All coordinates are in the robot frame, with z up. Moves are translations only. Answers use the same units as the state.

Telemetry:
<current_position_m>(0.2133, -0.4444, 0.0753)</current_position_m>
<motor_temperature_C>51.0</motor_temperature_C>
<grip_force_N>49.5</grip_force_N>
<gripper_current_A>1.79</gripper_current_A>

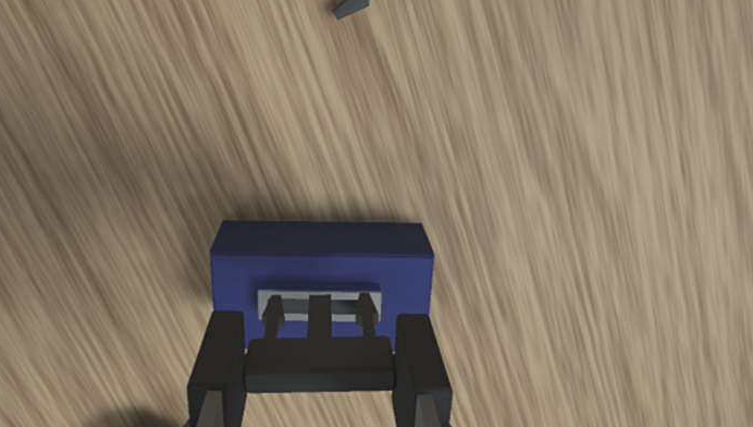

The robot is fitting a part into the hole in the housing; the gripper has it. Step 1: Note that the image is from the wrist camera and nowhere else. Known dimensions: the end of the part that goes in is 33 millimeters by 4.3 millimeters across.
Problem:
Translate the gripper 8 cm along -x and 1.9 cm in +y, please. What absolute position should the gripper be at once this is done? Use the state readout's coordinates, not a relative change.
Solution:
(0.1333, -0.4254, 0.0753)
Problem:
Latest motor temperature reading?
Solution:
51.0 C
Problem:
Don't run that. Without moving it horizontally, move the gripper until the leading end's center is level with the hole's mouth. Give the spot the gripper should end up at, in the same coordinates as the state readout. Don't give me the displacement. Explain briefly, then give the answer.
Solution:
Now at (0.2133, -0.4444, 0.0753)
Move by (0.0000, 0.0000, -0.0124)
x: 0.2133 + 0.0000 = 0.2133
y: -0.4444 + 0.0000 = -0.4444
z: 0.0753 - 0.0124 = 0.0629
Answer: (0.2133, -0.4444, 0.0629)
